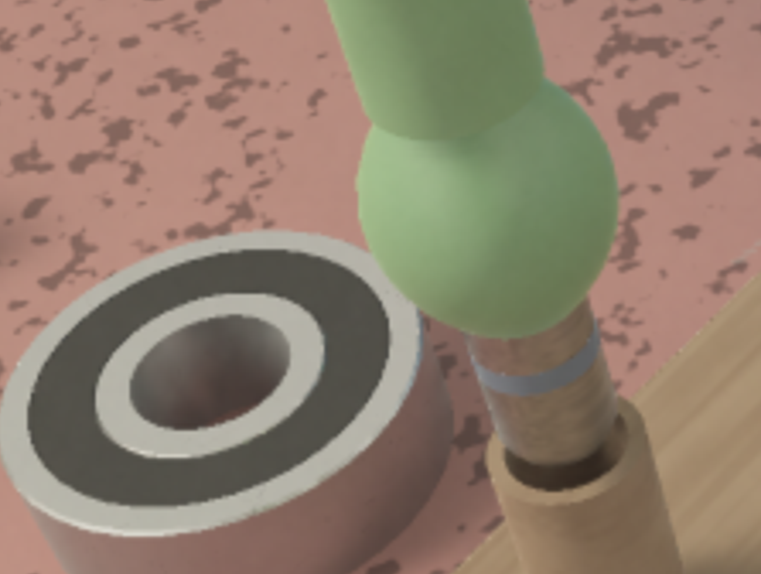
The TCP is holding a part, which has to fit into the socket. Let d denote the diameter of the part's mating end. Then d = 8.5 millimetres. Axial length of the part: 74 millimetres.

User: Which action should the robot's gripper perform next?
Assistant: It's lined up and straight, so slide it straight in.
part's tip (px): (561, 429)
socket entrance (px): (566, 444)
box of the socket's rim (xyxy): [503, 399, 628, 491]
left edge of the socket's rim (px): (504, 463)
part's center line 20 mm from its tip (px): (492, 208)
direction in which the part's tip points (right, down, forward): [0.10, 0.68, 0.73]
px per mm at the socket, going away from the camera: 10.1
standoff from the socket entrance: 1.5 mm
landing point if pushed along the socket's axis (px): (566, 444)
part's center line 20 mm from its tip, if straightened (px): (492, 208)
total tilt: 0 deg
